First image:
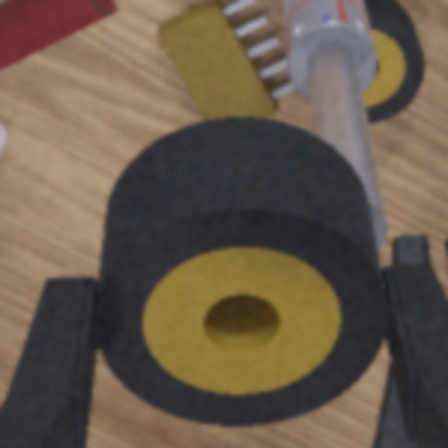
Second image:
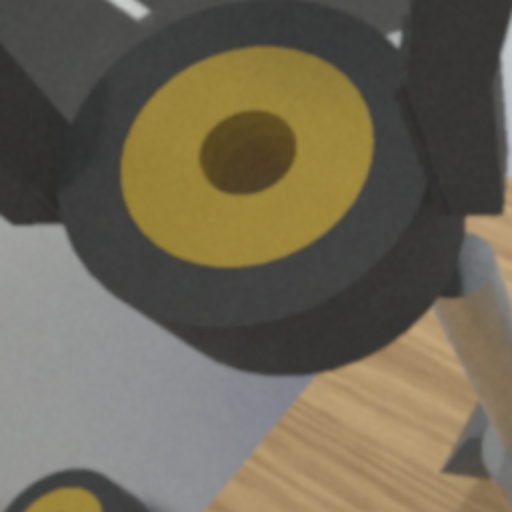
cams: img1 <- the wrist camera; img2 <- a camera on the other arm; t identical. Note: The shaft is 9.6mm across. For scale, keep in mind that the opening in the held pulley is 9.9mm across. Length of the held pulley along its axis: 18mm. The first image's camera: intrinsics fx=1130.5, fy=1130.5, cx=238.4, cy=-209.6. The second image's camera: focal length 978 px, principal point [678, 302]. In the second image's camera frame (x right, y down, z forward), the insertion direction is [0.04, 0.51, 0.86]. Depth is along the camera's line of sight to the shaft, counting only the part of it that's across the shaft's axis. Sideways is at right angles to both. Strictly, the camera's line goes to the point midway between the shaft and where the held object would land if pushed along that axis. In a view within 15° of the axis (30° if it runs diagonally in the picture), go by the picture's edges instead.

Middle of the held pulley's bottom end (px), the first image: [237, 220]
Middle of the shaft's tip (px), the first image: [355, 230]
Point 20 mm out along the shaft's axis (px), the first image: [368, 321]
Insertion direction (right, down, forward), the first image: [0.02, -0.21, 0.98]
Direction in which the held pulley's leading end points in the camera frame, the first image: [-0.03, -0.39, 0.92]
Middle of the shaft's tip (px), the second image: [455, 264]
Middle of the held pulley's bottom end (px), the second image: [309, 226]
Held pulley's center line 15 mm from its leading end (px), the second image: [259, 165]
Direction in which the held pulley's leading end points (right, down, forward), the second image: [-0.01, 0.35, 0.94]
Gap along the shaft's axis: 4 mm
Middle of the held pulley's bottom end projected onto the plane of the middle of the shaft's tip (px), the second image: [319, 243]
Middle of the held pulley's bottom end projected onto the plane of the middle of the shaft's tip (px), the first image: [238, 205]
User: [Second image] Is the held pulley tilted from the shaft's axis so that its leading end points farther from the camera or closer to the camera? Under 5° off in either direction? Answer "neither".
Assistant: Farther
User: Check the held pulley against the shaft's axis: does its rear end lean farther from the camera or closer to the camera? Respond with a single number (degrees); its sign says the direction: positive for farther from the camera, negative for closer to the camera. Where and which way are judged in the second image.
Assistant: -11
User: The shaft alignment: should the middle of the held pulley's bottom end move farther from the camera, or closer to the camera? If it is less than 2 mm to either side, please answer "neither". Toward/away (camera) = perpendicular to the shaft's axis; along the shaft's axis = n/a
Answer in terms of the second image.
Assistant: Closer
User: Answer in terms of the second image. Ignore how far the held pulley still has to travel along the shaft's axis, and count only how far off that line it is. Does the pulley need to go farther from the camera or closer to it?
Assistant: Closer to the camera, by 12 mm.
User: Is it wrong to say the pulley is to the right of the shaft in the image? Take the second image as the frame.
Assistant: Yes
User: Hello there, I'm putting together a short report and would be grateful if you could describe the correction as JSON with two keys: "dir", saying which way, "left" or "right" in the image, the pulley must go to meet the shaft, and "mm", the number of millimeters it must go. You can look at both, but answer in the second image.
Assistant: {"dir": "right", "mm": 13}
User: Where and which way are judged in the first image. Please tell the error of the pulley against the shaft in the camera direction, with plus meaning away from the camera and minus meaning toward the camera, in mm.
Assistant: -5 mm
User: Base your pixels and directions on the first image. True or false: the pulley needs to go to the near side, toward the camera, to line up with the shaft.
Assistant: False
